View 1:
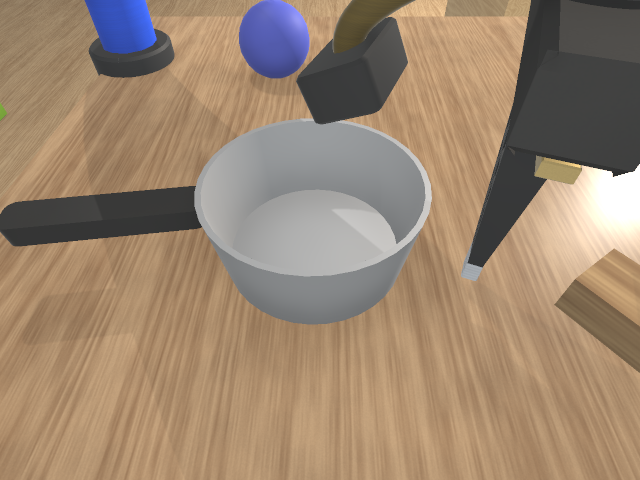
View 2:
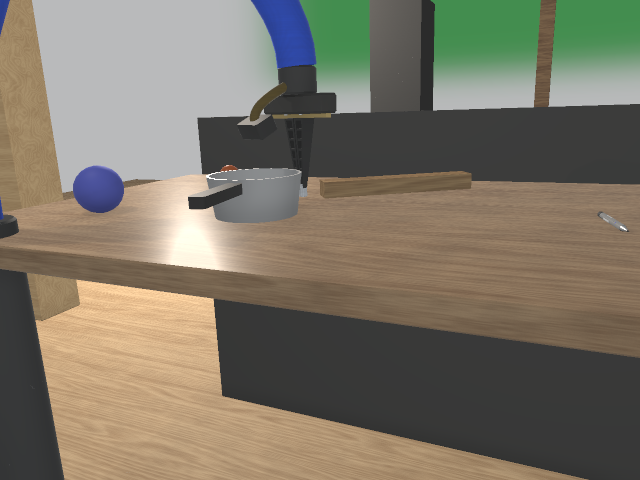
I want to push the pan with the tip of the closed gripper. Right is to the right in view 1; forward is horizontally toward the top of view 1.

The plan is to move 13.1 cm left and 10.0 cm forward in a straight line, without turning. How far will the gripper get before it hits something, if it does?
About 2.8 cm
